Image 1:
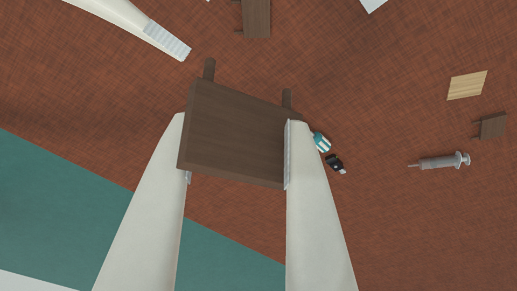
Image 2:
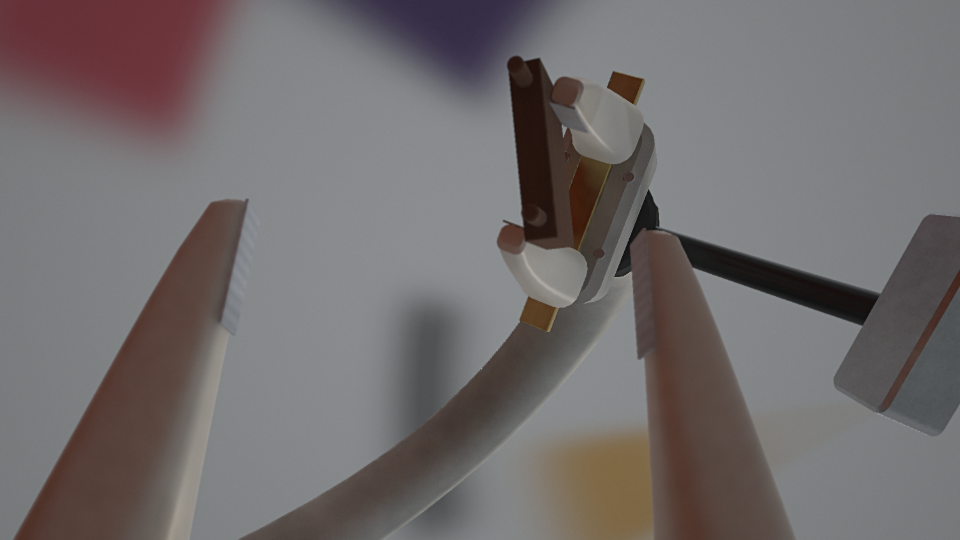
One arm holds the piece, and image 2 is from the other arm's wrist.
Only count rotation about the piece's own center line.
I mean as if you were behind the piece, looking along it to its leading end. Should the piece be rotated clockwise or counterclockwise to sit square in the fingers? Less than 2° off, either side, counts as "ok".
Counterclockwise
